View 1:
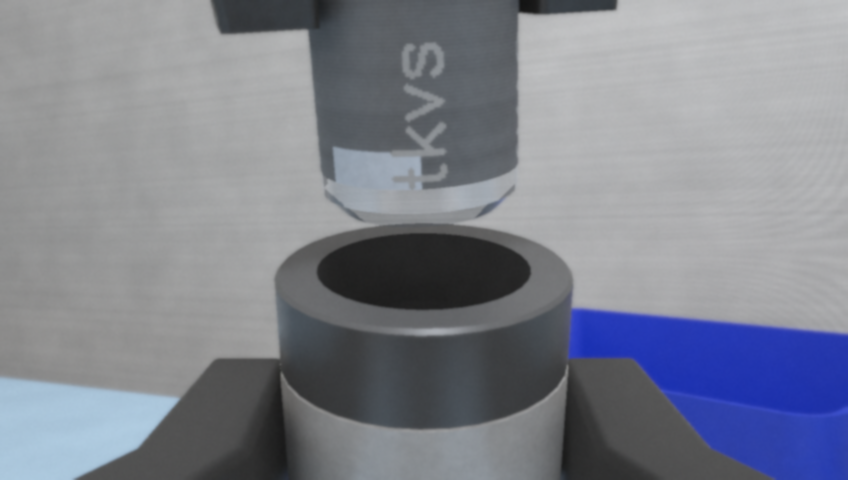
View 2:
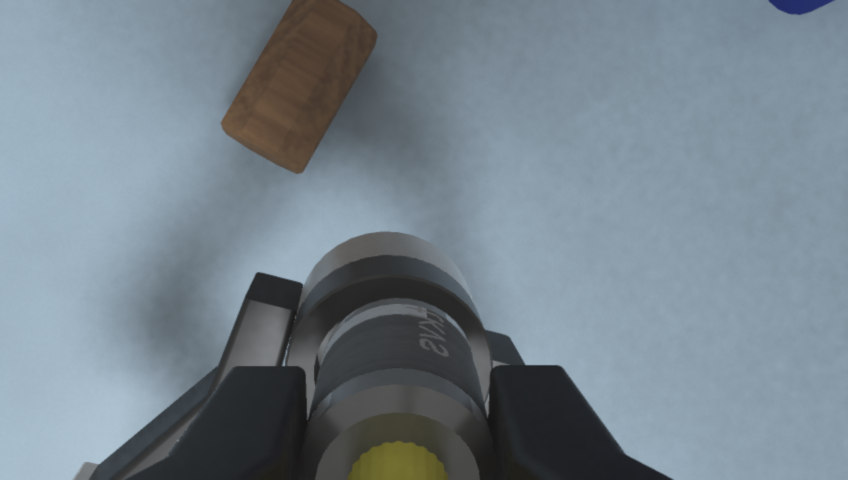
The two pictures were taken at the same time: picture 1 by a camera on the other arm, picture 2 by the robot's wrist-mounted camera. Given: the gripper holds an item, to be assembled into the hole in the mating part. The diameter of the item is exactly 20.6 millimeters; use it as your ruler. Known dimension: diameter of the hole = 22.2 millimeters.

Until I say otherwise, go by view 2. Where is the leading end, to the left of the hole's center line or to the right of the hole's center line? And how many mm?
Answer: Right, 1 mm

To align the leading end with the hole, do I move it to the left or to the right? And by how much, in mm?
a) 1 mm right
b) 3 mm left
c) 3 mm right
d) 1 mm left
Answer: d

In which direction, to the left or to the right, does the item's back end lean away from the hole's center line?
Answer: Left

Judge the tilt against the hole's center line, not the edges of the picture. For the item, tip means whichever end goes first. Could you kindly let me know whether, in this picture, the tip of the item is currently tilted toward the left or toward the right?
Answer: The tip is tilted toward the right.

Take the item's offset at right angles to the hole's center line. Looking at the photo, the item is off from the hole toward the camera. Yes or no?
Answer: Yes

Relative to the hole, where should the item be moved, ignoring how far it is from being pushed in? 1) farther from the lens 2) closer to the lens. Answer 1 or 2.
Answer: 1
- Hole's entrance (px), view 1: x=423, y=266
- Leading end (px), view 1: x=421, y=202
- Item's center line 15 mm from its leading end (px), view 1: x=414, y=59
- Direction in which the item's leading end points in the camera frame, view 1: [0.04, 0.94, 0.34]
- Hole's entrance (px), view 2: x=389, y=374
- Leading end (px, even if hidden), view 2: x=398, y=363
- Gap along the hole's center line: 6 mm
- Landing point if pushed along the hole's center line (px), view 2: x=396, y=346
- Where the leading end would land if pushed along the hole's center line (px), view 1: x=421, y=252
